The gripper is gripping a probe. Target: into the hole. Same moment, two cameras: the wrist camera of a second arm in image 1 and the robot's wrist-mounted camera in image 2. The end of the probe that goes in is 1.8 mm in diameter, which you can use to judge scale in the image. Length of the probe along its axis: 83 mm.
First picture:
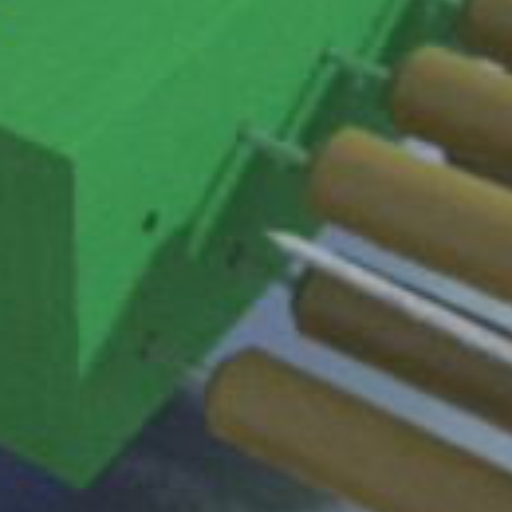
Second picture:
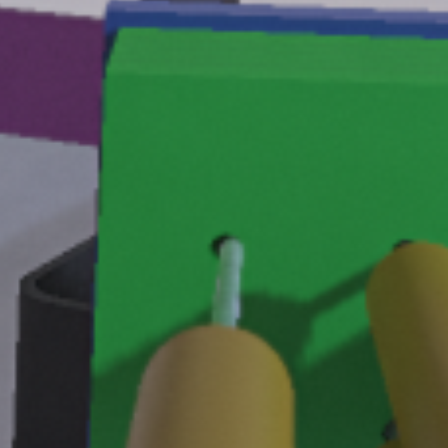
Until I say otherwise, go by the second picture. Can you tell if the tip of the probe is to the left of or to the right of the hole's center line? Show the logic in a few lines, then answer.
Leading end at x=232, y=239, hole at x=225, y=249
Gap along the axis ≈ 12.7 mm
Pushed straight in, it lands at x=230, y=193
Its miss has a component of 6.8 px right
Scale that way ≈ 10.6 px/mm
Offset = 6.8 / 10.6 = 0.6 mm
Answer: Right
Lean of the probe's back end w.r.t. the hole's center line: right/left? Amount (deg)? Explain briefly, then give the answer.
Leading end at x=232, y=239
30 mm back along its center line: x=216, y=394
If it were straight, that would be at x=237, y=395
The difference has a component of 20.9 px left
At about 15.36 px/mm, that's 20.9 / 15.36 = 1.4 mm
Its back end leans asin(1.4 / 30) = 3° that way, so its leading end points right
Answer: 3° left
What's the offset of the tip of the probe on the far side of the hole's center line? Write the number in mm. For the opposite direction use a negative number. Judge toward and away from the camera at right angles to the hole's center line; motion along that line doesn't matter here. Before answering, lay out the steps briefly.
The second picture: leading end at x=232, y=239, hole at x=225, y=249
The first picture: leading end at x=264, y=232, hole at x=149, y=224
Let g be the gap along the axis, d the offset away from the second picture's camera, and s the offset to the right in the second picture
s ≈ 0.6 mm
In the second picture it looks -0.8 mm out along the axis: 0.33 g + 0.94 d - 0.01 s = -0.8
In the first picture it looks 10.0 mm out along the axis: 0.91 g + 0.32 d + 0.26 s = 10.0
Solving: g = 12.7 mm, d = -5.3 mm
Answer: -5.3
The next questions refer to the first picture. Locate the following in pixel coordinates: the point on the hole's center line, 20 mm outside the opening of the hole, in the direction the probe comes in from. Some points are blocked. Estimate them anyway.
x=327, y=306
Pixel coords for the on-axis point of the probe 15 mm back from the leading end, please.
x=405, y=301
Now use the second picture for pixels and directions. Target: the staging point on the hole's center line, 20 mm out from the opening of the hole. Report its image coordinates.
x=227, y=335
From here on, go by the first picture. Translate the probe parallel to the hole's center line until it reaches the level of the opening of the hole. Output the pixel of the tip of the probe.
x=151, y=180
